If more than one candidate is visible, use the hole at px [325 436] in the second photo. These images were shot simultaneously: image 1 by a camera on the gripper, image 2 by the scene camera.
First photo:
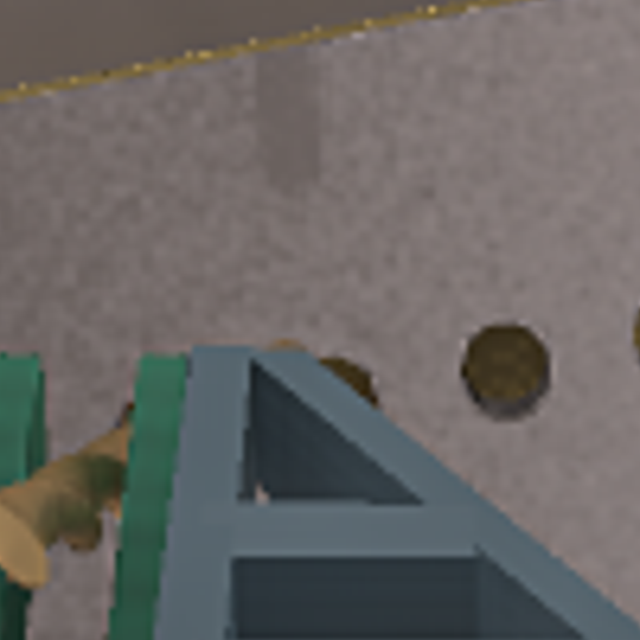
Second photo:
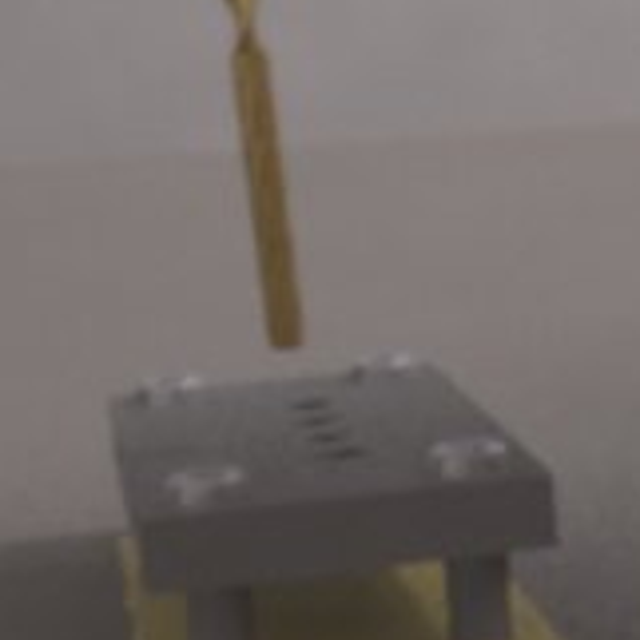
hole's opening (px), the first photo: [332, 404]
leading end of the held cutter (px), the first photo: [286, 375]
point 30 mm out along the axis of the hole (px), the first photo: [309, 507]
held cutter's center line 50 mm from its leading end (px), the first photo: [47, 521]
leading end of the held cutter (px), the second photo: [287, 346]
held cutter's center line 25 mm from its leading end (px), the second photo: [247, 46]
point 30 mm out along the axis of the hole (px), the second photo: [294, 77]
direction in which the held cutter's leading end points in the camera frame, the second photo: [0.08, 0.96, 0.26]
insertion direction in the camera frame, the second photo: [0.06, 0.99, 0.15]
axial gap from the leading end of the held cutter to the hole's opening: 8.1 mm
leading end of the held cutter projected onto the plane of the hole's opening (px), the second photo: [296, 442]
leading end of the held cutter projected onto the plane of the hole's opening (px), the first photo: [293, 353]

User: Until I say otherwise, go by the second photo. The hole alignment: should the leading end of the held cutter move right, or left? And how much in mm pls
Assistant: right, 2.5 mm

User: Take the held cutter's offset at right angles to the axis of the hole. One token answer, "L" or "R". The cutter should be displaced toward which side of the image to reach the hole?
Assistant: R

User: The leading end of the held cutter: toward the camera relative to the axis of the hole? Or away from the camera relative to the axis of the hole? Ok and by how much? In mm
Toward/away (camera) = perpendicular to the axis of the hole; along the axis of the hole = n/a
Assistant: toward, 1.7 mm

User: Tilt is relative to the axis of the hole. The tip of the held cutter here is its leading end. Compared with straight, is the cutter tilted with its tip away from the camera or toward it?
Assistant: It's tilted with its tip away from the camera.

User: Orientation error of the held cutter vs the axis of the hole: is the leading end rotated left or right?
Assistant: right

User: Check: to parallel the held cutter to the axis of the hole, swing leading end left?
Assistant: yes
